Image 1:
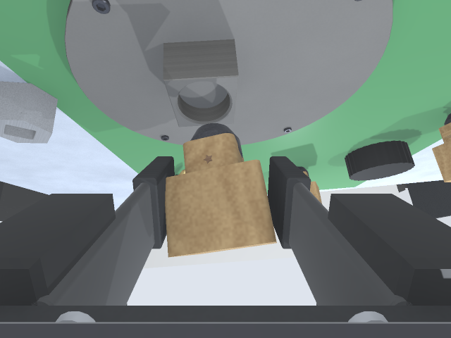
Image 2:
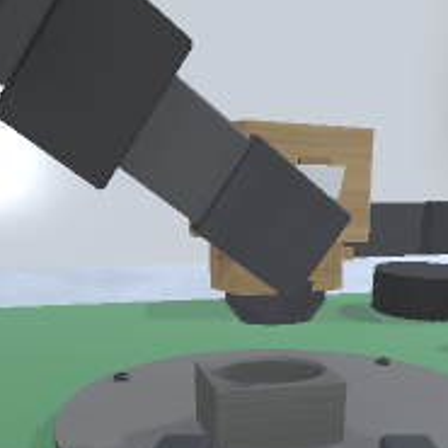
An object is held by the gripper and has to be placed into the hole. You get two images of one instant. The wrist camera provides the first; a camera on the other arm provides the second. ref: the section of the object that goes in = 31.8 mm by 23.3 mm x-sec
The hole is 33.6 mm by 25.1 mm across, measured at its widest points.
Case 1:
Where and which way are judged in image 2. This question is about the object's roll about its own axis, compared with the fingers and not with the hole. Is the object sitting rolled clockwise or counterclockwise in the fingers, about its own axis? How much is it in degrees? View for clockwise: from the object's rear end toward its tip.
counterclockwise, 13 degrees
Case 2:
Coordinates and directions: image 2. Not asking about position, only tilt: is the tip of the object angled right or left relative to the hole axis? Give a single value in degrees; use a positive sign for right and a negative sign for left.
1
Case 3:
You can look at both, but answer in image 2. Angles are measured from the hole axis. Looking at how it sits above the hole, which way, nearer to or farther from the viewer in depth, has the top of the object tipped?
Away from the viewer
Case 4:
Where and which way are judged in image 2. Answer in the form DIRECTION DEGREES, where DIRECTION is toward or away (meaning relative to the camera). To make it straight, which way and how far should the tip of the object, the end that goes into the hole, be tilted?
away 3
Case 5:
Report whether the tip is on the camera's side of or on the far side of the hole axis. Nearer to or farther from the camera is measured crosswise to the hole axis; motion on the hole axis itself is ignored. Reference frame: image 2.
far side
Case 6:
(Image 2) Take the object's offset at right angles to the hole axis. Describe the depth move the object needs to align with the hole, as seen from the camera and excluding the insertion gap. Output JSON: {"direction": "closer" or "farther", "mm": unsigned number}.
{"direction": "closer", "mm": 5}
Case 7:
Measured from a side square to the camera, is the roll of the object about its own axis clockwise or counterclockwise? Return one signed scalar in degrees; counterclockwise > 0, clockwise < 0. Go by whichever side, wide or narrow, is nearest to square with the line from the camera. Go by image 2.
30
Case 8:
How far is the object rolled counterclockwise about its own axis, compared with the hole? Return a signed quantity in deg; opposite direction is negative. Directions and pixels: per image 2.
13
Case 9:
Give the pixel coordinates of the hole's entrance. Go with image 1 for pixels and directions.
[204, 105]
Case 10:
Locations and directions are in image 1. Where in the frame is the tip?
[214, 134]
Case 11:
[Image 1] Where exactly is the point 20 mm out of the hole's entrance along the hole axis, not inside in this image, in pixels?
[206, 143]
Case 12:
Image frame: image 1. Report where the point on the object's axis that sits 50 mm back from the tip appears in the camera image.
[229, 244]
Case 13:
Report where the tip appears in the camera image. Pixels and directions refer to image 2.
[276, 319]
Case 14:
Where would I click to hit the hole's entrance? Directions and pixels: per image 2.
[268, 369]
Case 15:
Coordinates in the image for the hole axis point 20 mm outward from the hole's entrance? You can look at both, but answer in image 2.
[270, 303]
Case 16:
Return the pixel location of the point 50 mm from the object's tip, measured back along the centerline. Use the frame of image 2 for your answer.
[277, 136]
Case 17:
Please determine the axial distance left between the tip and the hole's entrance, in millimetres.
14 mm
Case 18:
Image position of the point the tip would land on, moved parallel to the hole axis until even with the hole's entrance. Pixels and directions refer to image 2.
[275, 365]
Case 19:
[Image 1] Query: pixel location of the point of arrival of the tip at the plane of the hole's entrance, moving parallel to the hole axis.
[212, 108]
